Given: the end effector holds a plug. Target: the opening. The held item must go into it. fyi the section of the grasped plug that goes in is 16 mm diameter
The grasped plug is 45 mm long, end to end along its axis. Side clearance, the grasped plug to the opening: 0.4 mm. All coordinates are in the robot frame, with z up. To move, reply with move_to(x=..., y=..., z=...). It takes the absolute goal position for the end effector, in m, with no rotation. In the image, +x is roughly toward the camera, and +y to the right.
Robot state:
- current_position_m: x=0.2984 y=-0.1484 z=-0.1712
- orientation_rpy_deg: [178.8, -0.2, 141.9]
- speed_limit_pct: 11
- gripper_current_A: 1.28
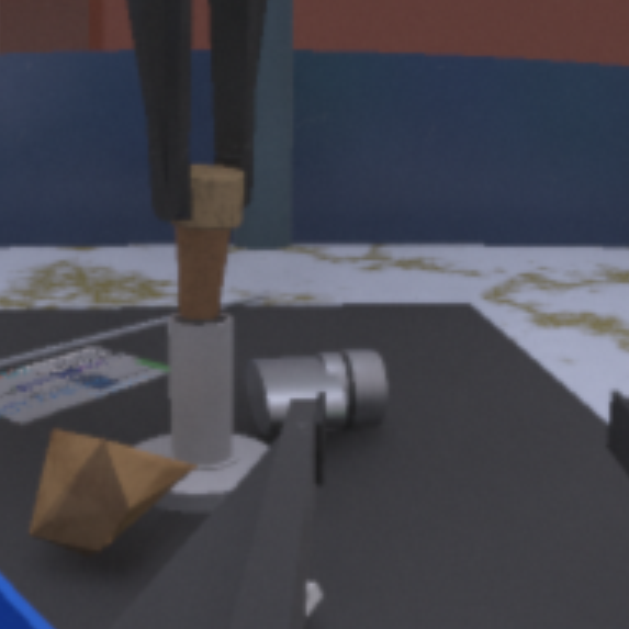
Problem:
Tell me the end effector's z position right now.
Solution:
-0.1712
